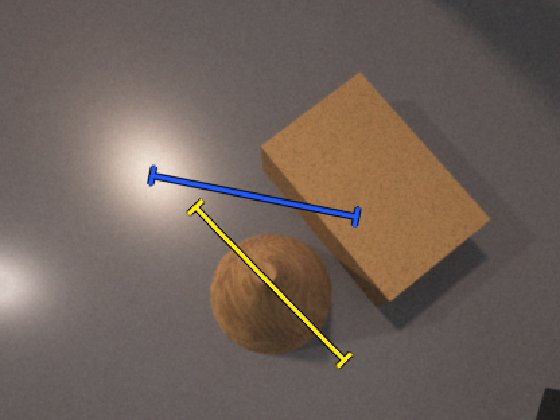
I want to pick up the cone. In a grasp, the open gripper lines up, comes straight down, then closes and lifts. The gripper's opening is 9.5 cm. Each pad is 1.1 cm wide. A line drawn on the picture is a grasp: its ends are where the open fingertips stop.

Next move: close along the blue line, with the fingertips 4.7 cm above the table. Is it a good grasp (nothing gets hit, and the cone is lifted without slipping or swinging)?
No
